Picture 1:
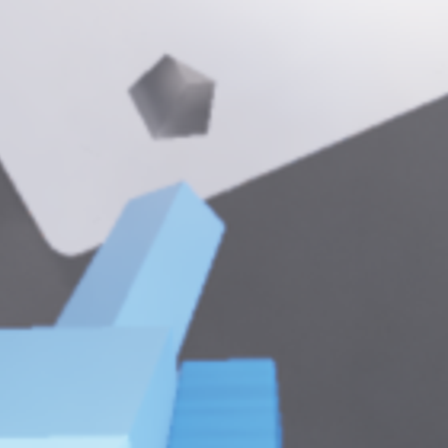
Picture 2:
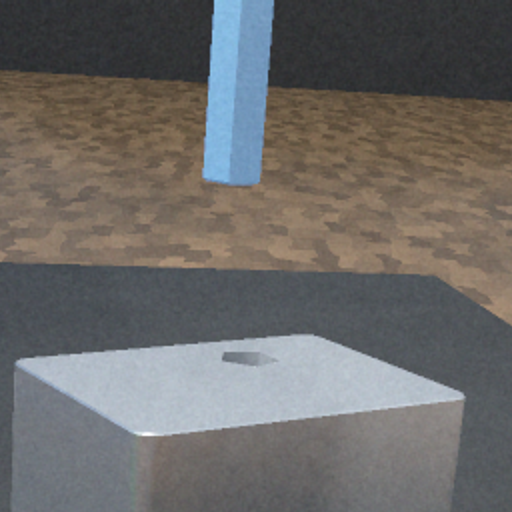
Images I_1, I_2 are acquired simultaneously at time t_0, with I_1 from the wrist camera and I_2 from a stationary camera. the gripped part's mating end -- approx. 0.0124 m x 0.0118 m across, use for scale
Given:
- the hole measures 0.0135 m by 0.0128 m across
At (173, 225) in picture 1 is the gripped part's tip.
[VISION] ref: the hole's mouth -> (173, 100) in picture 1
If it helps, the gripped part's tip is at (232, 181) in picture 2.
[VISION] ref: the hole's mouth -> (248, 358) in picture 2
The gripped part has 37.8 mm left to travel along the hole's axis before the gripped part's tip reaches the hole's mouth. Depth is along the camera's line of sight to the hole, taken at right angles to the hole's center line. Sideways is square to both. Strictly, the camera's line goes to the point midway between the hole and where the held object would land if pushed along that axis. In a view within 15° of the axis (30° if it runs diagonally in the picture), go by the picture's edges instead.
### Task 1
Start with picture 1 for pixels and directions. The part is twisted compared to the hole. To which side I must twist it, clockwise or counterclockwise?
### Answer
Counterclockwise
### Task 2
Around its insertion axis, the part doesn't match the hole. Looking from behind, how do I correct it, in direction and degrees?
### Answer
Counter-clockwise by 22°
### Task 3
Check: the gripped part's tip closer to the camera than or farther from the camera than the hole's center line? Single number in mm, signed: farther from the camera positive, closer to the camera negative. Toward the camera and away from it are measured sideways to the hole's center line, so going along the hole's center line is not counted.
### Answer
+2.8
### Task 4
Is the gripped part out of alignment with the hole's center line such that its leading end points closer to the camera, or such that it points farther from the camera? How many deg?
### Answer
0°
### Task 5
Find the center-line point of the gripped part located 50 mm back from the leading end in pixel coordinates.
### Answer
(93, 397)
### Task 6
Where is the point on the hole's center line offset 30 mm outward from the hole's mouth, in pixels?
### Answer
(138, 158)
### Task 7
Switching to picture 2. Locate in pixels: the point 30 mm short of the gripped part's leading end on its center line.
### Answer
(242, 37)
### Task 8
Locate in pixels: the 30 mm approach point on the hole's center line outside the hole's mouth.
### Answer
(259, 223)
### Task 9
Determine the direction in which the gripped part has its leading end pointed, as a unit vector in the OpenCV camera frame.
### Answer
[-0.06, 0.94, 0.33]
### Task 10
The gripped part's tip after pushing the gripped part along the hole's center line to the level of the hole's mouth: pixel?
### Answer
(220, 350)
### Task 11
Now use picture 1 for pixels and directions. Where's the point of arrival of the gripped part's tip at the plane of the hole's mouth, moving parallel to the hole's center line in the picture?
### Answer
(212, 142)
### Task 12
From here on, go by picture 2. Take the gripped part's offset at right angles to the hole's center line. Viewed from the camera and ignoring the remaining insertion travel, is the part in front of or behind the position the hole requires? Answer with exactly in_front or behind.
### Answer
behind
